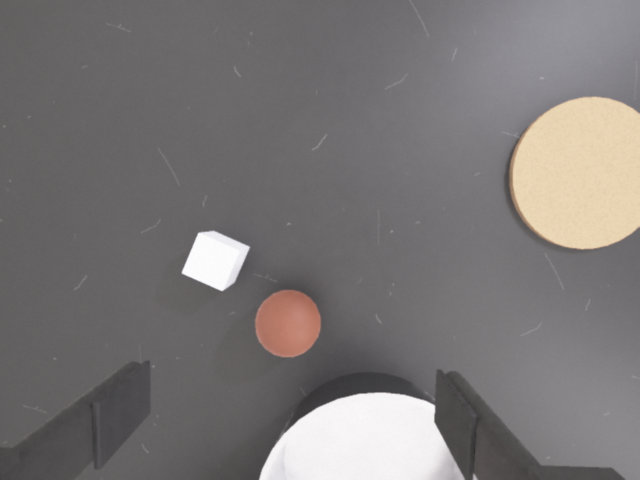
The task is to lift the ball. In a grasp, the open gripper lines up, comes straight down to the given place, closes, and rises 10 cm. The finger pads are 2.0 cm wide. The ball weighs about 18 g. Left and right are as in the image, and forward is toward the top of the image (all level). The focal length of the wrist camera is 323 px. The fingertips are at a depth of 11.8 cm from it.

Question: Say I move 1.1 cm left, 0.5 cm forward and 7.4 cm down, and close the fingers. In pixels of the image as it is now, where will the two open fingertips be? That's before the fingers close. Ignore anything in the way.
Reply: (199, 314) and (373, 319)

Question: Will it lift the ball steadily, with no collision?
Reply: Yes

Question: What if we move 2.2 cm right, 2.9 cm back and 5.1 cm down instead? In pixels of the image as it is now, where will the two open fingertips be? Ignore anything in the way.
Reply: (246, 388) and (442, 394)

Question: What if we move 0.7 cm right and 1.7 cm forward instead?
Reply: (168, 341) and (455, 350)
